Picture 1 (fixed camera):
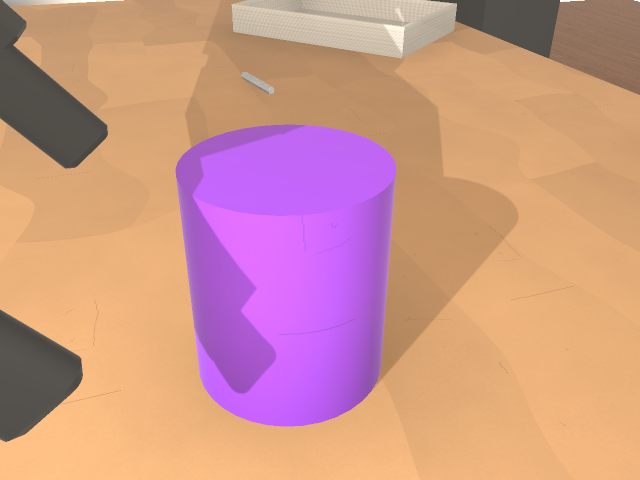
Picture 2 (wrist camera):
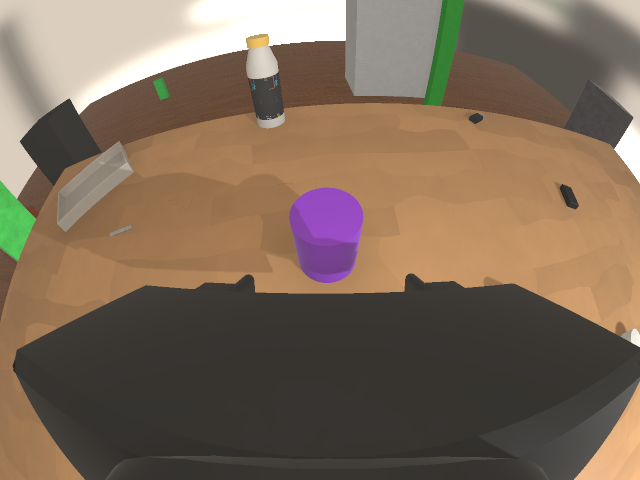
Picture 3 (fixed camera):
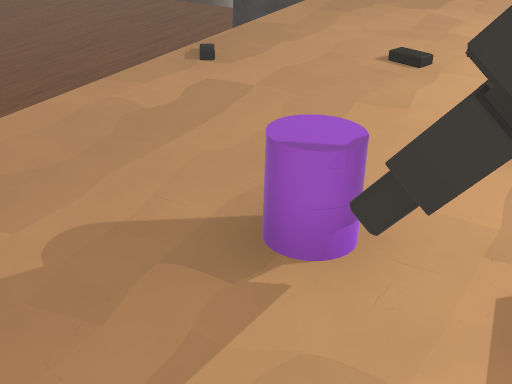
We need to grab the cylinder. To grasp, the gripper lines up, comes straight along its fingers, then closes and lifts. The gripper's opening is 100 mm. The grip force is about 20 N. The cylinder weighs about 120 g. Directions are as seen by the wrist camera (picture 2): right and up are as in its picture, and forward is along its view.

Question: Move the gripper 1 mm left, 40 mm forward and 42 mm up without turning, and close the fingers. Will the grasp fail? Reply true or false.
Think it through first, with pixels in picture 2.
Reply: Open fingertips: (265, 227) and (388, 226)
Their height above the table: 38 mm
Way in: clear.
The fingers overlap it by 39 mm from their tips.
Width at the pads: 52 mm
Once gripped, the pads press on it head-on.
Weight: about 120 g
Center of mass: (326, 237)
The pads can hold that.
Answer: false

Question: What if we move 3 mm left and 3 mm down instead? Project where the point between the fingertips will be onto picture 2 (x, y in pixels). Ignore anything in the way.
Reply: (324, 292)
